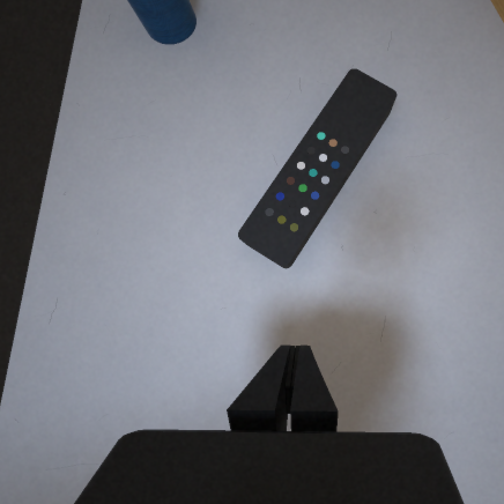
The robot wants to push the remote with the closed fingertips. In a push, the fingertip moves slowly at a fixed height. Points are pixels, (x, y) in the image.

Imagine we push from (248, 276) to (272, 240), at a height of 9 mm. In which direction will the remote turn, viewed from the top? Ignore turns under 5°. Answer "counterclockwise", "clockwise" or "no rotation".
no rotation
